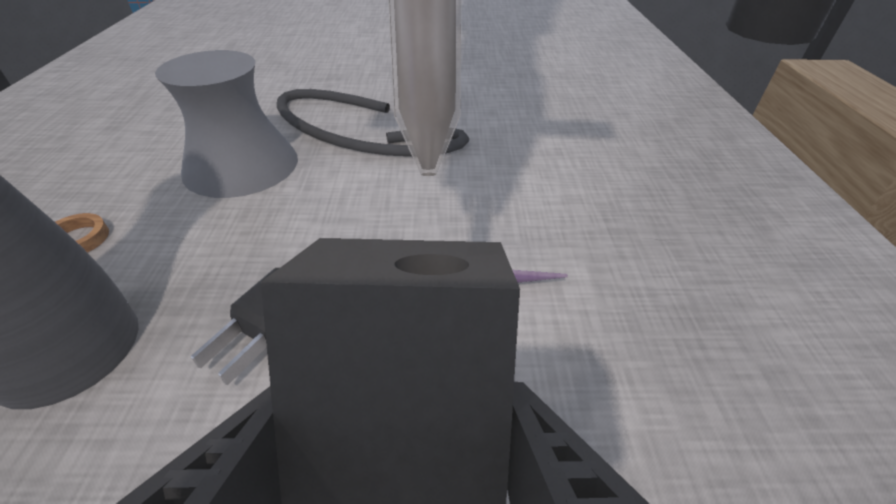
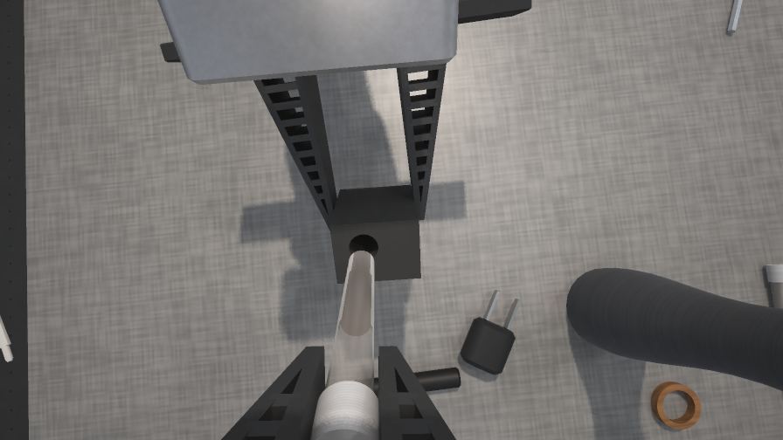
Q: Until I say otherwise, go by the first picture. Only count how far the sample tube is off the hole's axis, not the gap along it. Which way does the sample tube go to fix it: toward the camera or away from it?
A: Away from the camera, 4.1 mm.
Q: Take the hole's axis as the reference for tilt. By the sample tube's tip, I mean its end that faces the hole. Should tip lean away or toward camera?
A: toward
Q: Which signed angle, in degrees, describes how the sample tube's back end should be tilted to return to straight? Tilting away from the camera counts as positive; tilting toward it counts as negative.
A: +8.2°
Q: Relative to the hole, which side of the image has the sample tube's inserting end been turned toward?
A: Right
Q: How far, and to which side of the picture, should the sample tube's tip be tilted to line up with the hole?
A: 1.7° to the left
